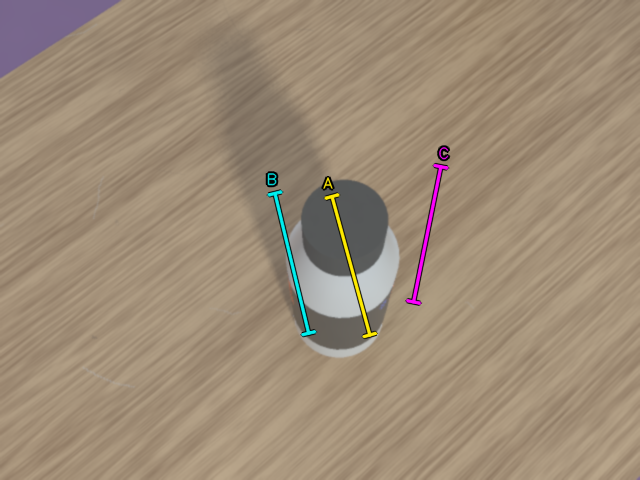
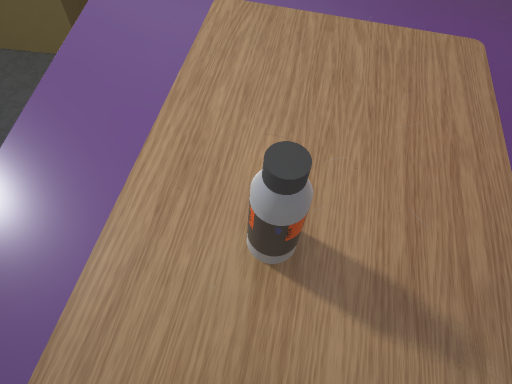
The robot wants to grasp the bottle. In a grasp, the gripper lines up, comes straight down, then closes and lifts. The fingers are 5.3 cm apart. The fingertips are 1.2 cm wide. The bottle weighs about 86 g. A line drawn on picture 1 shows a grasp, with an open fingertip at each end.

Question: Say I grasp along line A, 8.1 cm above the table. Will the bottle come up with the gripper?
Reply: Yes.
